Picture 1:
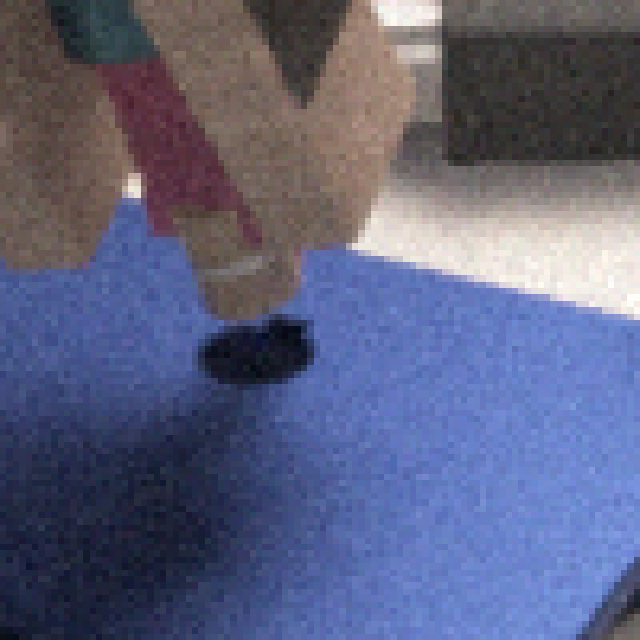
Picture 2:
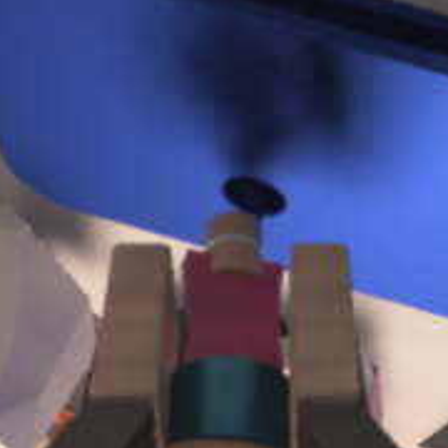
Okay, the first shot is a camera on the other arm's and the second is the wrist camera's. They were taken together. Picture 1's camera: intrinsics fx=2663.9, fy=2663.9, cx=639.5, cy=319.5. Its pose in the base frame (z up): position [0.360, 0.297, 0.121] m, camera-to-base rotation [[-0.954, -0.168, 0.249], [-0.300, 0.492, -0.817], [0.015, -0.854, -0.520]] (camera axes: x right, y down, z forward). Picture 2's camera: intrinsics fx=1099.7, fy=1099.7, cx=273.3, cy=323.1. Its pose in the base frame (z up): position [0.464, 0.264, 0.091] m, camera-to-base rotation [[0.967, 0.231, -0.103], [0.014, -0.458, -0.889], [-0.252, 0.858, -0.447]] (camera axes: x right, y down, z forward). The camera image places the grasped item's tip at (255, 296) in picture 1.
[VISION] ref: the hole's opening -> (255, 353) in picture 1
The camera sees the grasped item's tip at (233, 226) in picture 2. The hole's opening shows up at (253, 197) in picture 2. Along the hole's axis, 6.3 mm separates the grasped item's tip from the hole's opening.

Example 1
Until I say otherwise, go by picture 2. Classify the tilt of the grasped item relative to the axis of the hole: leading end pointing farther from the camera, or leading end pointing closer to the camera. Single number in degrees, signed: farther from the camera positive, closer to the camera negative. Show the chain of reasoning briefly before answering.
If it were straight, the grasped item would be seen about 59° from end-on
It's seen about 55° from end-on
Its back end leans 59 - 55 = 4° closer to the camera, so its leading end points farther from the camera
=> 4
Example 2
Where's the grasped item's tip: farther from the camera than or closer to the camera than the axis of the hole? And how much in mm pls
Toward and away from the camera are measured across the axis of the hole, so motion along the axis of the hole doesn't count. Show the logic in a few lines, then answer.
Picture 2: leading end at (233, 226), hole at (253, 197)
Picture 1: leading end at (255, 296), hole at (255, 353)
Let g be the gap along the axis, d the offset away from picture 2's camera, and s the offset to the right in picture 2
s ≈ -1.4 mm
In picture 2 it looks 4.6 mm out along the axis: 0.84 g + 0.54 d = 4.6
In picture 1 it looks 0.3 mm across the axis (right is positive): 0.6 d - 0.8 s = 0.3
Solving: g = 6.4 mm, d = -1.4 mm
=> Closer, 1.4 mm
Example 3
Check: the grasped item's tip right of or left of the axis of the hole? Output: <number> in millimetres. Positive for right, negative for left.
-1.4
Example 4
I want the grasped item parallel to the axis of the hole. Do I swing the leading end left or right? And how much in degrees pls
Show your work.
Leading end at (233, 226)
30 mm back along its center line: (229, 429)
If it were straight, that would be at (168, 425)
The difference has a component of 58.7 px right
At about 8.14 px/mm, that's 58.7 / 8.14 = 7.2 mm
Its back end leans asin(7.2 / 30) = 14° that way, so its leading end points left
=> Right, 14°
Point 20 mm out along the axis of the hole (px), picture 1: (239, 127)
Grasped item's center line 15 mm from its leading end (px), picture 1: (194, 125)
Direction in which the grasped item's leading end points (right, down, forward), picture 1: [0.24, 0.85, 0.47]
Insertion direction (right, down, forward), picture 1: [-0.01, 0.85, 0.52]
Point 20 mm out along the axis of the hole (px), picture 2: (214, 320)
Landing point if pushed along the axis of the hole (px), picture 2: (246, 189)
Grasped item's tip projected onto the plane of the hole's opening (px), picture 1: (260, 366)
